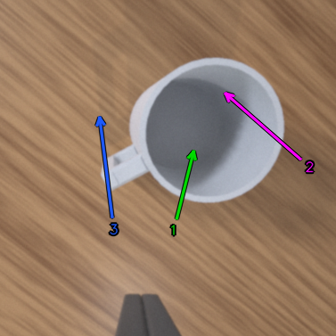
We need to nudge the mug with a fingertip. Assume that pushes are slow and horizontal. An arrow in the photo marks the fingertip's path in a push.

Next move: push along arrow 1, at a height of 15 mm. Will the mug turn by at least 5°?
Yes.
